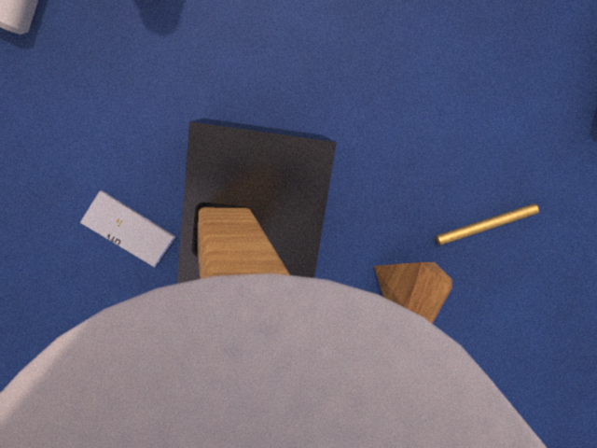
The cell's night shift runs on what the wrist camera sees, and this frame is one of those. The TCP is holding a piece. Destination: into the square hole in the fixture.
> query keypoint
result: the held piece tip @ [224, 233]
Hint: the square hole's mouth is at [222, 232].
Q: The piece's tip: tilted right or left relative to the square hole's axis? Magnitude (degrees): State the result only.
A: 9 degrees left

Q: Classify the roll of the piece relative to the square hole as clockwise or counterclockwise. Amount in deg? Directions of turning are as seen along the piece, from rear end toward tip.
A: 4 degrees counterclockwise

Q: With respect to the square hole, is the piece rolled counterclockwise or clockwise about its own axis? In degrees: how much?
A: 4 degrees counterclockwise

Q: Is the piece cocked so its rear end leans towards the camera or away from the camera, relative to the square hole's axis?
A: Towards

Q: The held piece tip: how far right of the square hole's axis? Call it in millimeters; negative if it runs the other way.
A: 1.2

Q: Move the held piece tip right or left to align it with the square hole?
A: Left
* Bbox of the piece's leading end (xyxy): [198, 207, 251, 258]
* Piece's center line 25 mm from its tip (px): [229, 250]
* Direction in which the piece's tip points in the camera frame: [-0.24, -0.25, 0.94]
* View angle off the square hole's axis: 17 degrees
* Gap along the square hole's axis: 2.2 mm
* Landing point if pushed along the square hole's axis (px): [225, 231]
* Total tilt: 9 degrees
